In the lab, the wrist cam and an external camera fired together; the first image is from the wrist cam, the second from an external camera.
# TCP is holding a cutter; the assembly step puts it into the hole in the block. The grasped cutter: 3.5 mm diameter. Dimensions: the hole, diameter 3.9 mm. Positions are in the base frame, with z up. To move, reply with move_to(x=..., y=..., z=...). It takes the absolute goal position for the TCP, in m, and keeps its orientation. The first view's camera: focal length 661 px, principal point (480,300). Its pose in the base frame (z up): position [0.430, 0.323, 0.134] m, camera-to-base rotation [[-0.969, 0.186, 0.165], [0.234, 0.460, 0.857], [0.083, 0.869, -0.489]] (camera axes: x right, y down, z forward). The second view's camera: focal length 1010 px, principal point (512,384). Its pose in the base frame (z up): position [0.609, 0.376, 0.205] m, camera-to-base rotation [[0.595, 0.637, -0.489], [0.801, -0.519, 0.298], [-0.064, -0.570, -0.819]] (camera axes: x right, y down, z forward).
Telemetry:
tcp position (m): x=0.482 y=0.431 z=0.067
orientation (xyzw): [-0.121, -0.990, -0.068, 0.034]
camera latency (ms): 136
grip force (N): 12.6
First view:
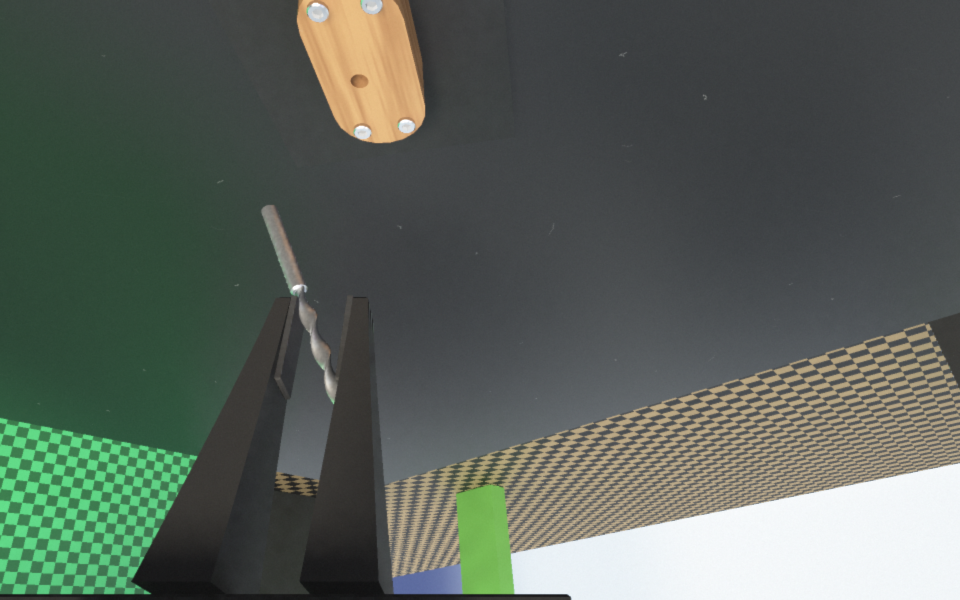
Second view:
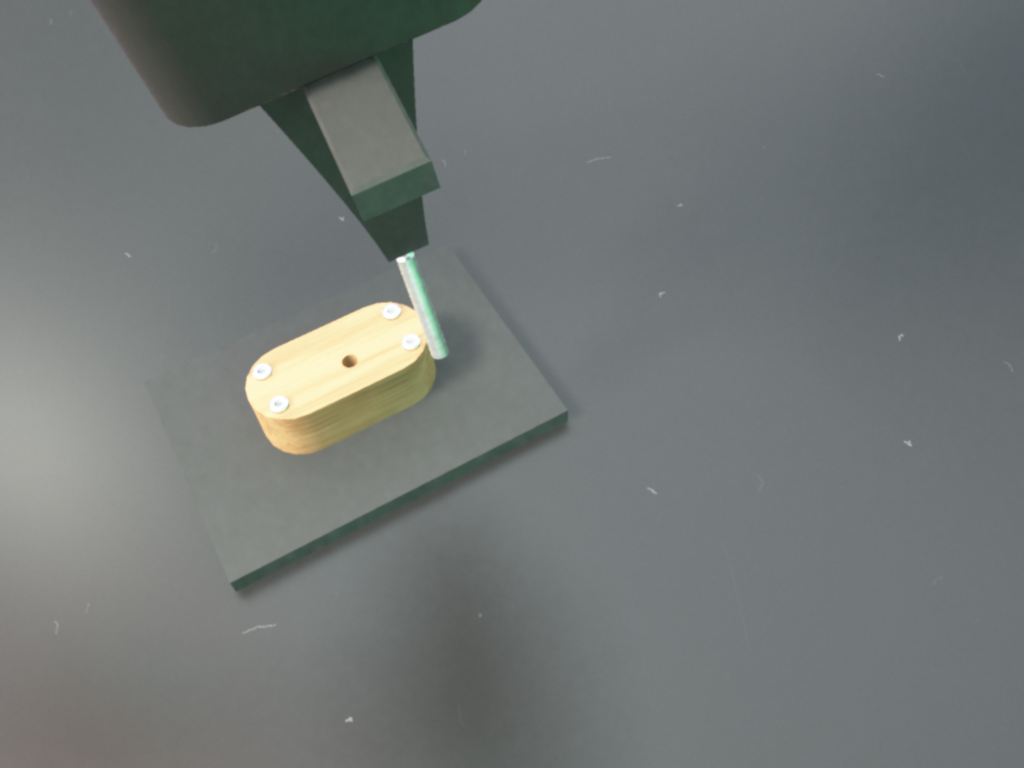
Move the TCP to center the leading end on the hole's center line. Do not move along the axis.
move_to(x=0.456, y=0.420, z=0.067)
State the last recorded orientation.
[-0.121, -0.990, -0.068, 0.034]
